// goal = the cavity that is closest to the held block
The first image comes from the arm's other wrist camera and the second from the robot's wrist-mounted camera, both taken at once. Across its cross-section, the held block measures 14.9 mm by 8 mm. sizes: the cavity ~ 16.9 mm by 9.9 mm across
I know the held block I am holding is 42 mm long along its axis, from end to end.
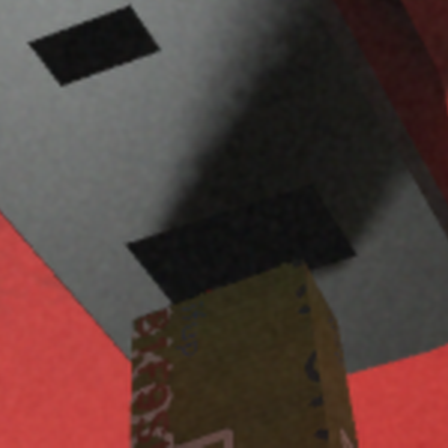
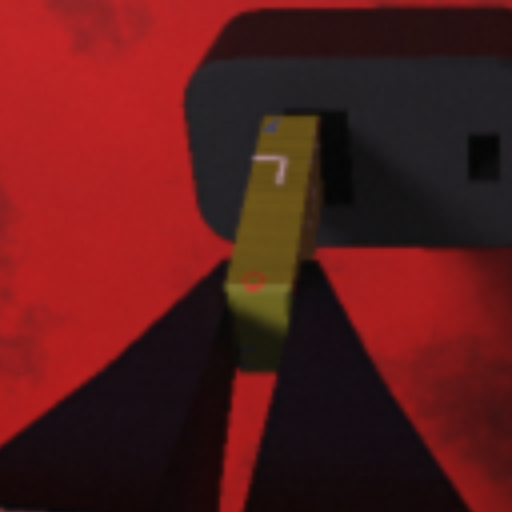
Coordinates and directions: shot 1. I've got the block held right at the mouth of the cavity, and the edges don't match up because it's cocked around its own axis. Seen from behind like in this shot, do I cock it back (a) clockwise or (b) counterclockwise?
b
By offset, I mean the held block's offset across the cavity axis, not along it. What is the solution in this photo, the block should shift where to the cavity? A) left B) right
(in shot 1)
B
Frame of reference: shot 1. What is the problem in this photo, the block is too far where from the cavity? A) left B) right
A
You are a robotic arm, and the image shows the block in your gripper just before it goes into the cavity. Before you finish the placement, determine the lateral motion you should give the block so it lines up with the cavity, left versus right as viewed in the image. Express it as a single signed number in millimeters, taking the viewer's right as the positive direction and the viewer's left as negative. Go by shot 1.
+1 mm
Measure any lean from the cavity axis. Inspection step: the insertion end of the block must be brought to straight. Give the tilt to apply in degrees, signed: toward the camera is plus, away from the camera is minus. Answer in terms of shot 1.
6°
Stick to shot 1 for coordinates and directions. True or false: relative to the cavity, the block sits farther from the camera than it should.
True
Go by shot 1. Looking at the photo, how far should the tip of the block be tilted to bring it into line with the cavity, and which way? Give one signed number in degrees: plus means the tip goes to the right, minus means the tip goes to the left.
3°
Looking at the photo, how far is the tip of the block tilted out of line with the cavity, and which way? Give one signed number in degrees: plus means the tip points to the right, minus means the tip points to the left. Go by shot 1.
-3°
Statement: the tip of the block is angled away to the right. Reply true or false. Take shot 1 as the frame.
false
